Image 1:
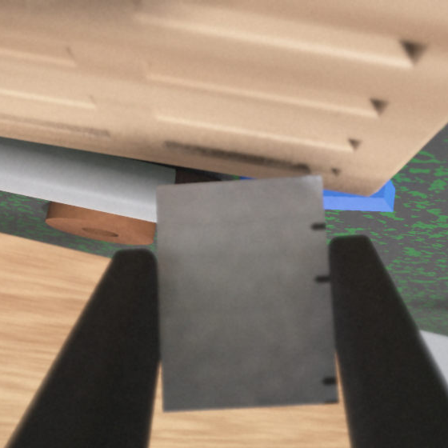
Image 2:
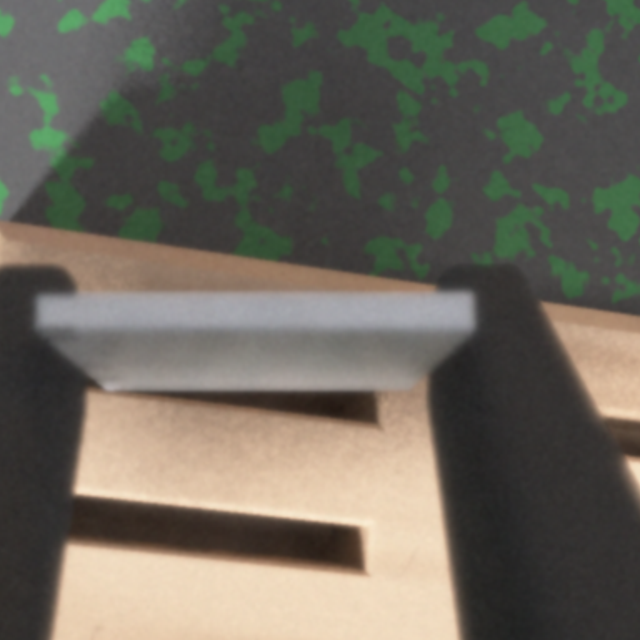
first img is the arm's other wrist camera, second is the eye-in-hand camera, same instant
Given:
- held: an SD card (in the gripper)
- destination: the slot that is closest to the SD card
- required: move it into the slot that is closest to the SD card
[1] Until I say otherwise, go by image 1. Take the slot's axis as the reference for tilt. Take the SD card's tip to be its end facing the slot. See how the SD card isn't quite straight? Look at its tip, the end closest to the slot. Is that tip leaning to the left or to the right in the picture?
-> Left
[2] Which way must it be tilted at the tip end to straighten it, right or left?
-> right
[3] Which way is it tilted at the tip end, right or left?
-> left
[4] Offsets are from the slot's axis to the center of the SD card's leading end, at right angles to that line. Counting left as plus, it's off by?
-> 1.3 mm
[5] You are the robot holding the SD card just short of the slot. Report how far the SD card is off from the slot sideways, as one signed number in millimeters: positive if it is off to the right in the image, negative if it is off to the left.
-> -1.3 mm
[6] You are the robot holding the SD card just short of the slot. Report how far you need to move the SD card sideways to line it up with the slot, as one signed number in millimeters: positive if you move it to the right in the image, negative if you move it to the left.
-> +1.3 mm
